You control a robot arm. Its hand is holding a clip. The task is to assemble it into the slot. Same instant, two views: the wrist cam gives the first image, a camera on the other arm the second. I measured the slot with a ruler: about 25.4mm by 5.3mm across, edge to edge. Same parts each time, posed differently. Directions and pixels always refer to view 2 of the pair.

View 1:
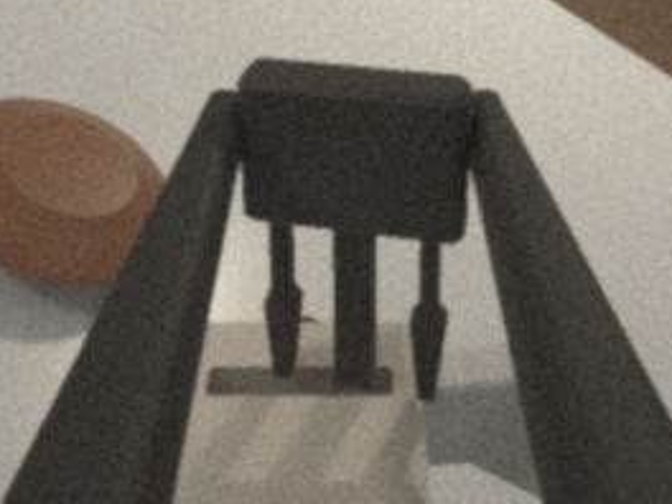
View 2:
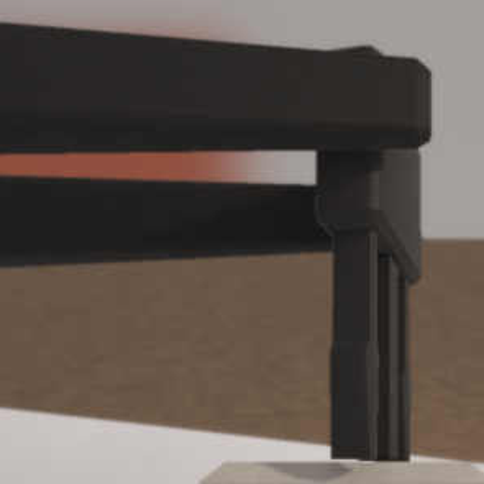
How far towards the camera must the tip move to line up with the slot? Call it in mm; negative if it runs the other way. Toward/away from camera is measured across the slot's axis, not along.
-7.6
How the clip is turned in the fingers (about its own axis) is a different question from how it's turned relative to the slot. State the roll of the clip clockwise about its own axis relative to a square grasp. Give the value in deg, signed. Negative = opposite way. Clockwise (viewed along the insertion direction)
+12
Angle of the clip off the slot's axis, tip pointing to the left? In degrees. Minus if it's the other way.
0
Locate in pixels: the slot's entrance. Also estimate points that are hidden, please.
(372, 462)

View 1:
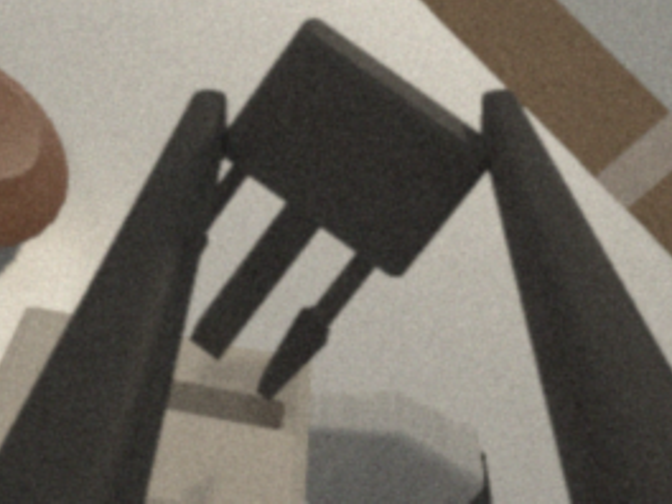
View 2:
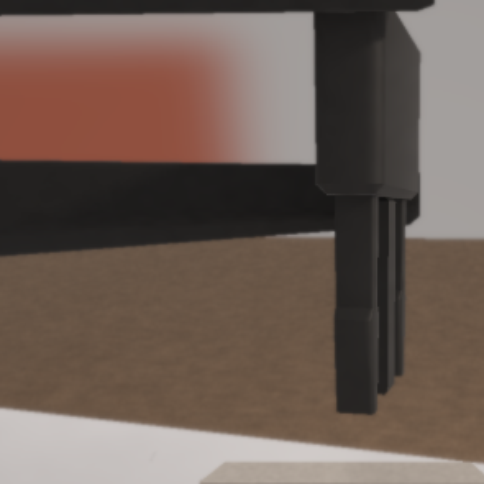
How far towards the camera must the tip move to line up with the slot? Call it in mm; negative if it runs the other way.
0.0
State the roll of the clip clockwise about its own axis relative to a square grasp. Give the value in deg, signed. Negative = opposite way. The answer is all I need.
+10
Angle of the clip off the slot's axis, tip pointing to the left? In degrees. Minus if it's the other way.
0
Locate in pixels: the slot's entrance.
(372, 462)
